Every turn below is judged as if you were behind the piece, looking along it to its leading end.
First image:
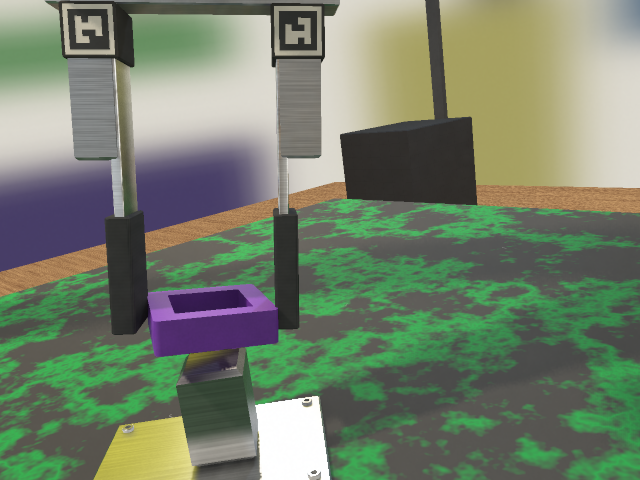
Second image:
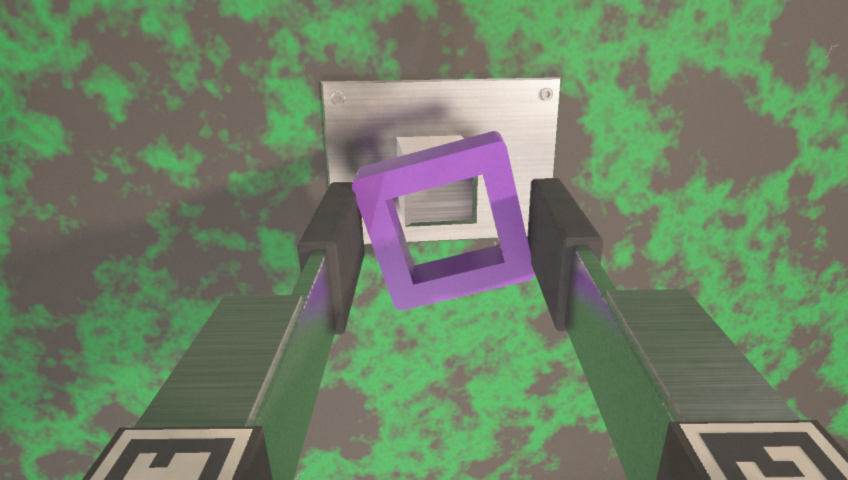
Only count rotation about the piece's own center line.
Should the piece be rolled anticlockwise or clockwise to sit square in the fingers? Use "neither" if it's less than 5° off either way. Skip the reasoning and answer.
Clockwise

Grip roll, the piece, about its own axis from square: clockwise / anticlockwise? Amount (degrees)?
14° anticlockwise
